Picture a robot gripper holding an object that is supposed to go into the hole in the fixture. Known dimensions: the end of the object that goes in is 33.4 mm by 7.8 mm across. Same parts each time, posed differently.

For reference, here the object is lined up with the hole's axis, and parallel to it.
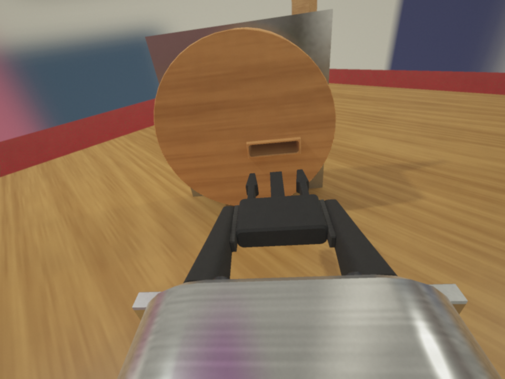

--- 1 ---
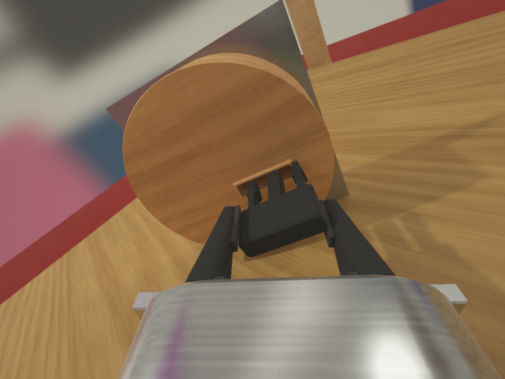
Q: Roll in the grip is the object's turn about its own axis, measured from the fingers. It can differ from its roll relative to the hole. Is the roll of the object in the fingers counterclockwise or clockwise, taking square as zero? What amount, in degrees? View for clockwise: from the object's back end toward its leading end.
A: 23° counterclockwise
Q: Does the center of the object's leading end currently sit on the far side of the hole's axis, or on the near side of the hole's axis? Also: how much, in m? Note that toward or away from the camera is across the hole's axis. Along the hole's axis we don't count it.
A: 0.0039 m to the near side
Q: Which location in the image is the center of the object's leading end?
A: (275, 176)
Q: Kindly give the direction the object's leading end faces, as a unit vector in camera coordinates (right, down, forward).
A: [0.04, -0.58, 0.82]

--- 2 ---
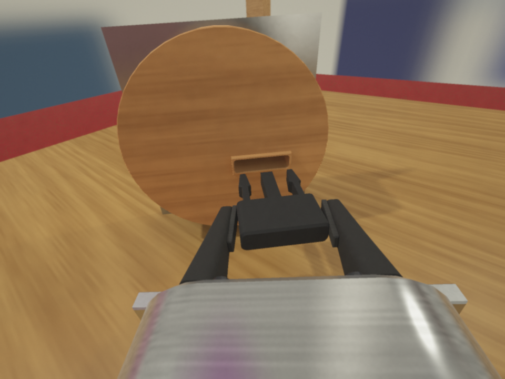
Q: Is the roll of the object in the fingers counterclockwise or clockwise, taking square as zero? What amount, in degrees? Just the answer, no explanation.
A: 4° clockwise
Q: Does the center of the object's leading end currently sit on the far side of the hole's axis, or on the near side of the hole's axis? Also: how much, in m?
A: 0.0001 m to the far side
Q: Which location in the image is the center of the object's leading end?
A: (266, 177)
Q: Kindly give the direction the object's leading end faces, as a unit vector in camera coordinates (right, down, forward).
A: [-0.10, -0.57, 0.82]

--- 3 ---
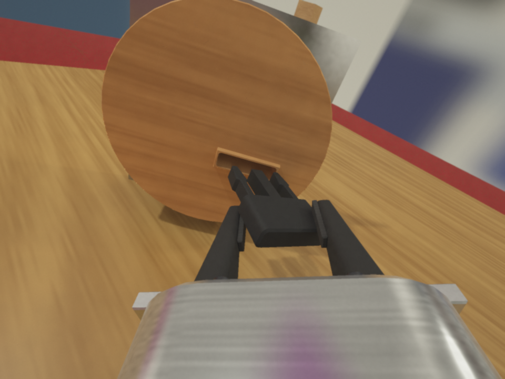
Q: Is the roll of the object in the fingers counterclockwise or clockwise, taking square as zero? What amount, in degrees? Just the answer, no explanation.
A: 31° clockwise
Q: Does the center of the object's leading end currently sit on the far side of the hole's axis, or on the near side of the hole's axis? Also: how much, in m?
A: 0.0010 m to the far side
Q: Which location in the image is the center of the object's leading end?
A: (253, 175)
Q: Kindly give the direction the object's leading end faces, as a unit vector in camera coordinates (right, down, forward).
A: [-0.35, -0.61, 0.71]

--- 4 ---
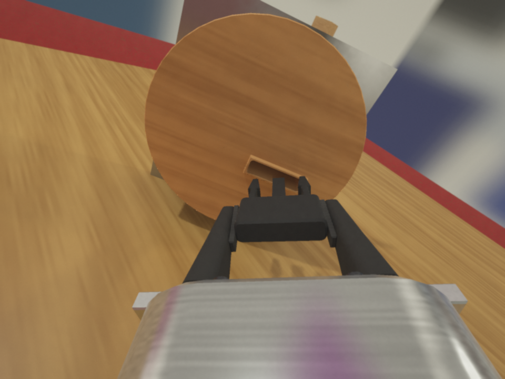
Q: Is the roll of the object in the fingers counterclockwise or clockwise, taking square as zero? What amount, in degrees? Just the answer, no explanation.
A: 0°
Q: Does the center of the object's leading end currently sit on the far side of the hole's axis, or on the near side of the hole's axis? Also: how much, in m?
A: 0.0013 m to the far side
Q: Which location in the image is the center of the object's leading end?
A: (278, 183)
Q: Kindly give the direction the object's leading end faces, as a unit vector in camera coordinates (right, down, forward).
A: [0.10, -0.43, 0.89]

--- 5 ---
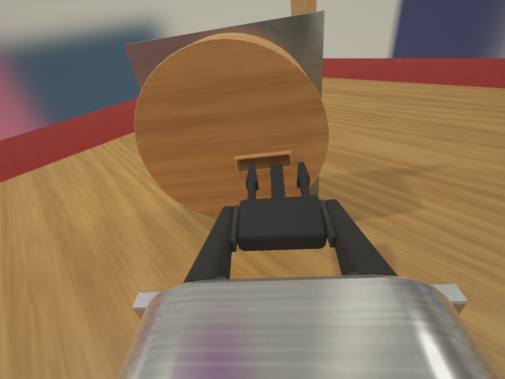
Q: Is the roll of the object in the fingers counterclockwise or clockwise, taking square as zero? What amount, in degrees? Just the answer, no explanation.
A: 0°
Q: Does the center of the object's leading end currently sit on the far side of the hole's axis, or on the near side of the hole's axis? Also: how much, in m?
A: 0.0087 m to the near side
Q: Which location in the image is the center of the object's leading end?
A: (276, 169)
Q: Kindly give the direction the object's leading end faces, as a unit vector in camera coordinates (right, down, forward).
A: [0.04, -0.71, 0.70]

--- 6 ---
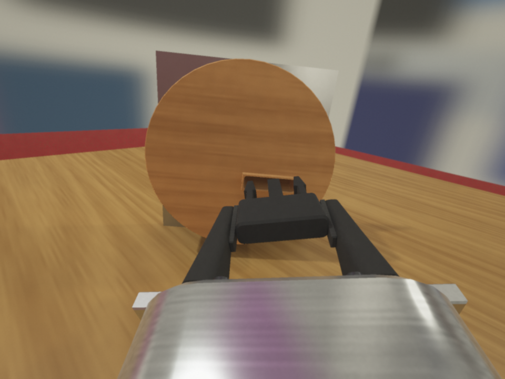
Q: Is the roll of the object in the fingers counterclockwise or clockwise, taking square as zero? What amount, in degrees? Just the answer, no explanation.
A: 0°
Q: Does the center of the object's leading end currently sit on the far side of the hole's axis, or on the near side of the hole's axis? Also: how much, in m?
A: 0.0071 m to the near side
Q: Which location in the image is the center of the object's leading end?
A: (273, 184)
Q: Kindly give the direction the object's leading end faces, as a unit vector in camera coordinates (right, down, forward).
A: [0.02, -0.41, 0.91]

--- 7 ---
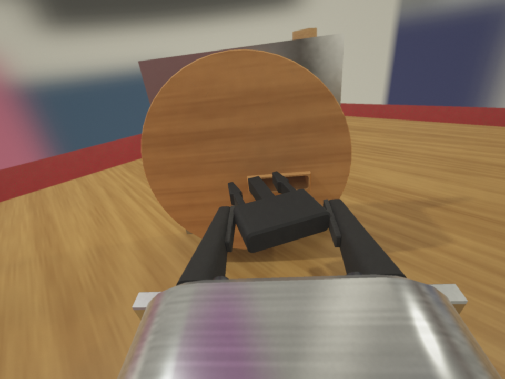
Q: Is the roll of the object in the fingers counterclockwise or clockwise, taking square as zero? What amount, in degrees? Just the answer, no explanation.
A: 1° clockwise
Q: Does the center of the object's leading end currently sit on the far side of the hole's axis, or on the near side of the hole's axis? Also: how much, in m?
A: 0.0040 m to the near side
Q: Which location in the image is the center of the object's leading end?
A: (253, 182)
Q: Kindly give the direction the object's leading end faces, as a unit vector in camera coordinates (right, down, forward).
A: [-0.29, -0.46, 0.84]
